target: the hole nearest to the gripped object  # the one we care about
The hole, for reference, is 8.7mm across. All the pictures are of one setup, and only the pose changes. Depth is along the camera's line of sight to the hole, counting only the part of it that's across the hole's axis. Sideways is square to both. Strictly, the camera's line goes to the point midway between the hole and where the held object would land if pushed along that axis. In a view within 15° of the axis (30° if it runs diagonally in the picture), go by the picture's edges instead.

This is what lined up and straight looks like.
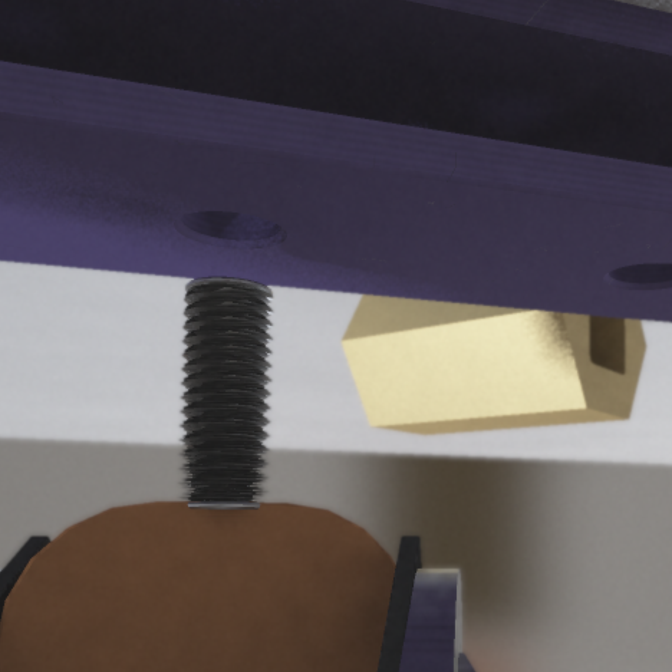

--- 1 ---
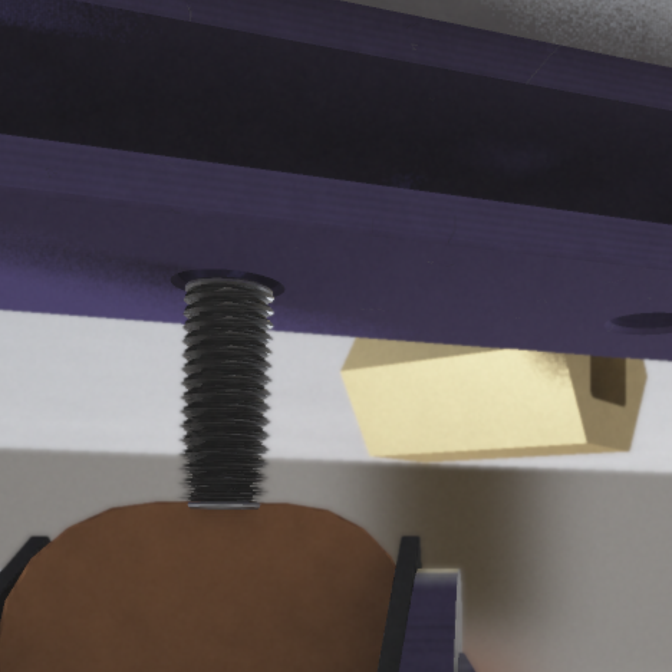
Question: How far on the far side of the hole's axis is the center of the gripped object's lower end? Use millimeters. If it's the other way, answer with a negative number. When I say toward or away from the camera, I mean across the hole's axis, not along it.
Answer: 0
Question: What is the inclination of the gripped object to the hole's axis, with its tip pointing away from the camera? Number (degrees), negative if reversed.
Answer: 0
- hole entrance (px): [228, 285]
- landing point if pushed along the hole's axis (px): [229, 286]

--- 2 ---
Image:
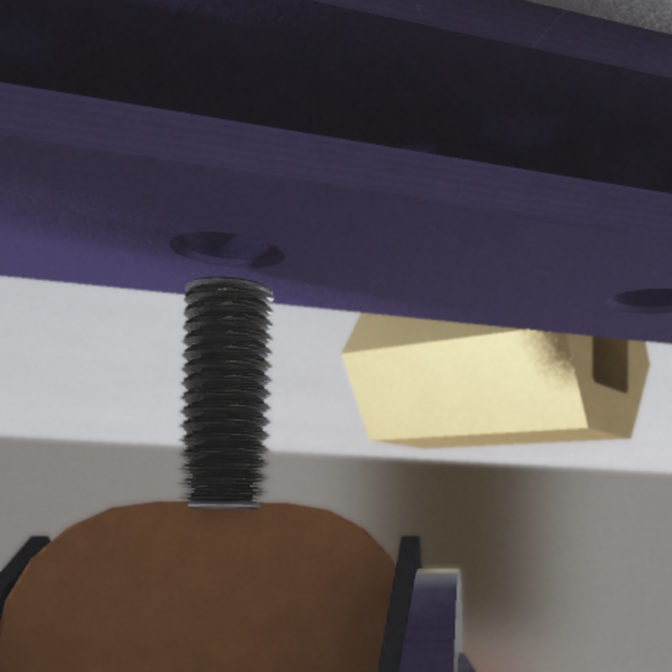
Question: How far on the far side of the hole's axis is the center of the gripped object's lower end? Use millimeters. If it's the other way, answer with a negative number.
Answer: 1
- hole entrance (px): [228, 251]
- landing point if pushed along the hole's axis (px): [231, 256]

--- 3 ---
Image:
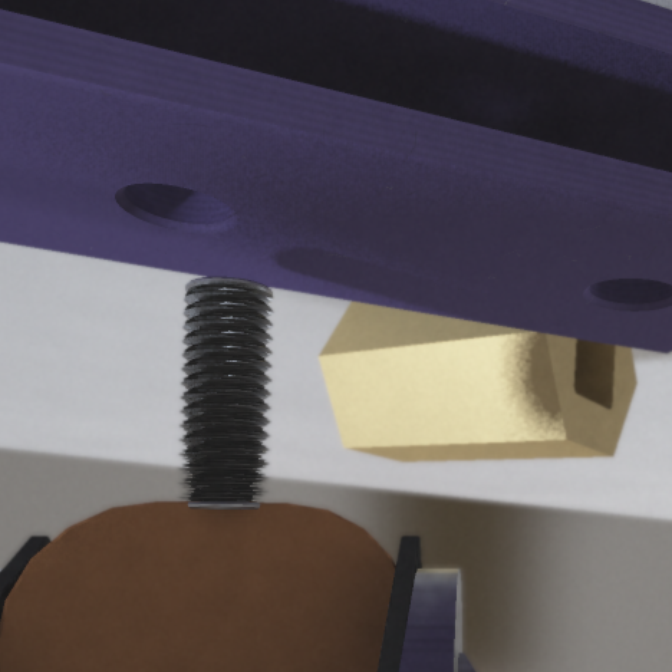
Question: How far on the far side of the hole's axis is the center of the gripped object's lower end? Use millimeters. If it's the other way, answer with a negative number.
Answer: 5
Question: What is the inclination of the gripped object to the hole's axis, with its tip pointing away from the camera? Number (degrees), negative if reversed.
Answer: -2
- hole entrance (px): [178, 210]
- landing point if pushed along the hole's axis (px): [235, 240]

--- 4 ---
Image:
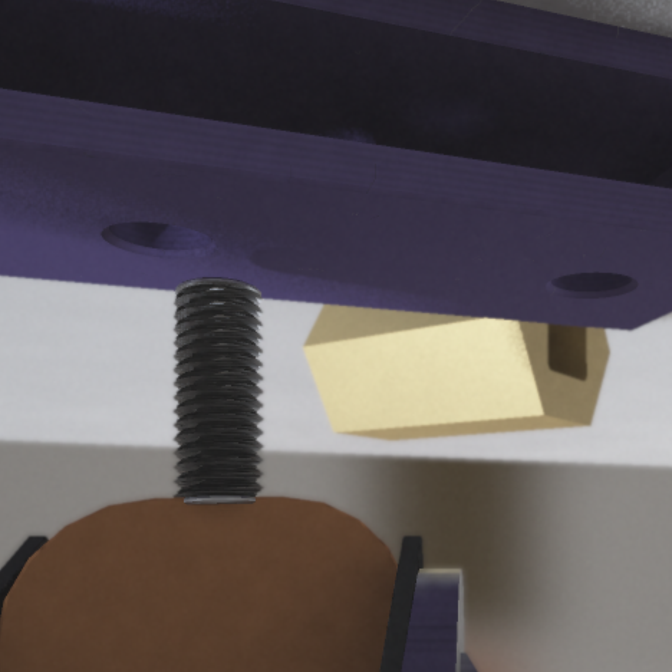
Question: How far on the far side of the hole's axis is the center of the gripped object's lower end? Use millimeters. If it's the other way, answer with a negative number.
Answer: 0
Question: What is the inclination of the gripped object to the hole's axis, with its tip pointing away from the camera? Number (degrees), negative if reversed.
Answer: 4
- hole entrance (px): [160, 241]
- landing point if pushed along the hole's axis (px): [220, 248]

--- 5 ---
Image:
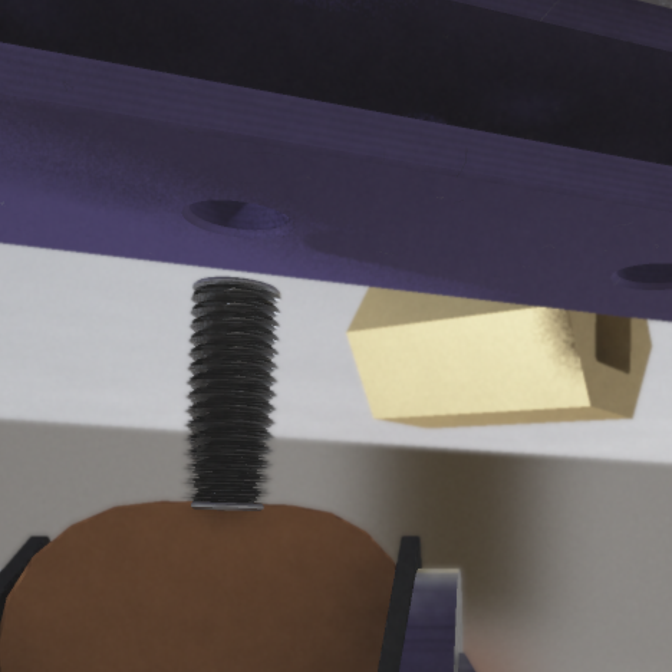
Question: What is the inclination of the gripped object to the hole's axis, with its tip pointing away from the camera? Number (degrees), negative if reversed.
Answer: 0
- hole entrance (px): [239, 220]
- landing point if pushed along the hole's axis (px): [240, 220]

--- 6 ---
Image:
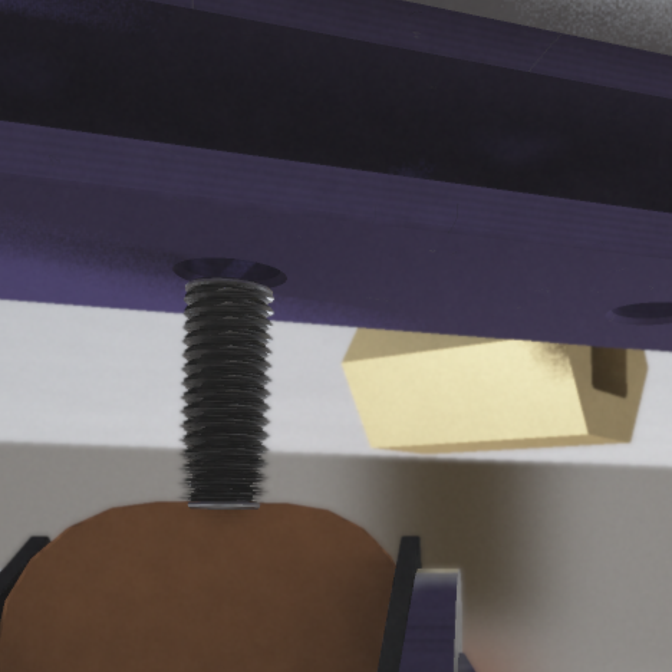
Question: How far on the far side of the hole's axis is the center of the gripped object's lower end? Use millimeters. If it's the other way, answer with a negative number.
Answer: 0
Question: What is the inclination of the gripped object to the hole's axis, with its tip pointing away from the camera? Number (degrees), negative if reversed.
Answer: 0
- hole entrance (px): [230, 274]
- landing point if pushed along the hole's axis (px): [230, 275]

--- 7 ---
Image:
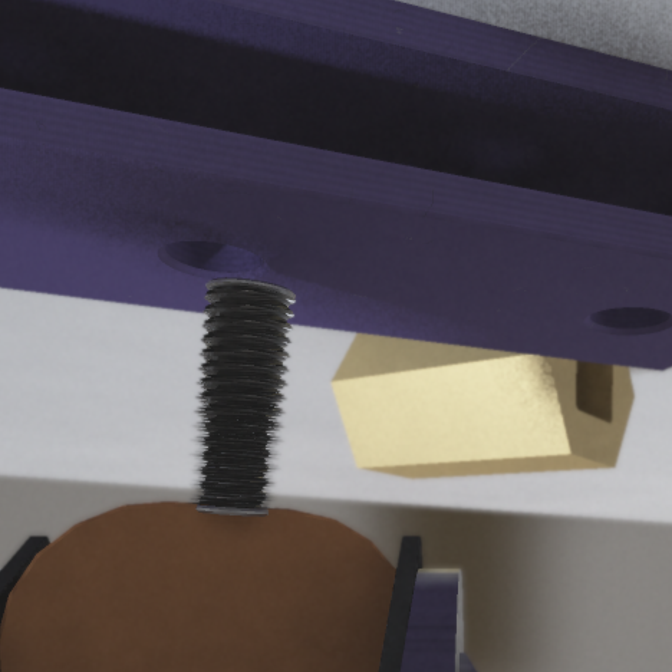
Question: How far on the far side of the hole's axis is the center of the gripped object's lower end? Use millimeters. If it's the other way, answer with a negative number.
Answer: -4
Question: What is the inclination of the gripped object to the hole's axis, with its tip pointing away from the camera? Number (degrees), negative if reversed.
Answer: -7
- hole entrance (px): [214, 262]
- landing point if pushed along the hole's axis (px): [254, 252]
